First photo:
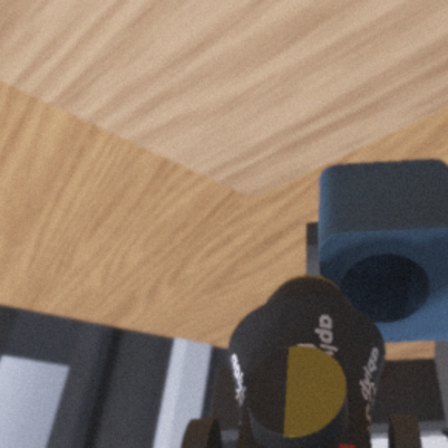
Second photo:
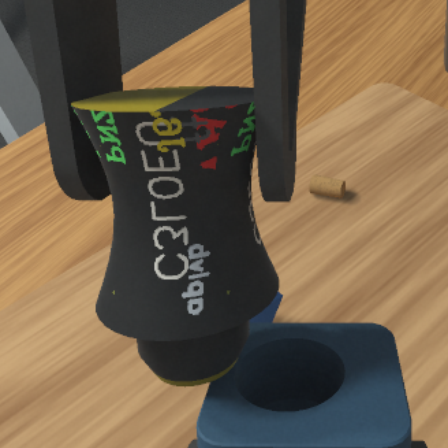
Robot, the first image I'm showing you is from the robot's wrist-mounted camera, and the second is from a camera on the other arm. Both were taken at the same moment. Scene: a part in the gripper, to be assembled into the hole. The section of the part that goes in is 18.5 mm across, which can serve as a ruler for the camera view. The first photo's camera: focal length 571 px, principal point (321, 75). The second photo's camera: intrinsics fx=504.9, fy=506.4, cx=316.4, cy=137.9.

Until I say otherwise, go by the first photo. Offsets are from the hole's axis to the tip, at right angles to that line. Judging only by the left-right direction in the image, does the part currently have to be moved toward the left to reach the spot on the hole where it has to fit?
No
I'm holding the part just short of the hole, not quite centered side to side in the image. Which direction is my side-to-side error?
Leftward.
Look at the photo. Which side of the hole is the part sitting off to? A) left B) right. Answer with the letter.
A
